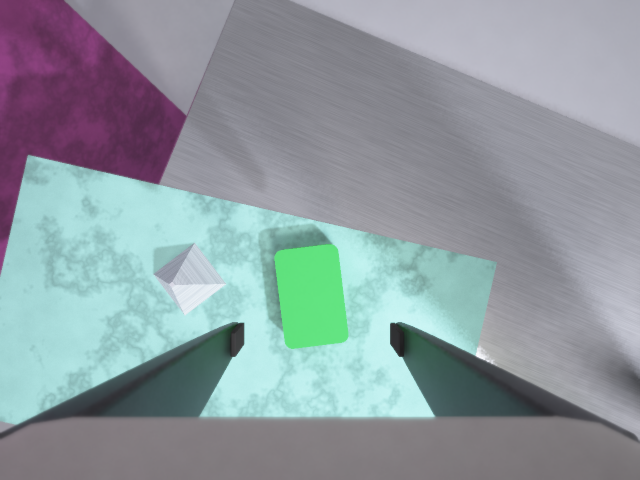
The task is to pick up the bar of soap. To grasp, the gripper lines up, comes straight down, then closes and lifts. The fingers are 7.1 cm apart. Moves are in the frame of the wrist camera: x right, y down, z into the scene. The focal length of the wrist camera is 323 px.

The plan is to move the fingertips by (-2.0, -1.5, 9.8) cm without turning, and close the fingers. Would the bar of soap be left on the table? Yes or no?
Yes

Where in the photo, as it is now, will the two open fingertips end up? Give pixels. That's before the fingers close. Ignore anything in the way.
(248, 278) and (337, 278)

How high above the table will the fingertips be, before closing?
1.6 cm
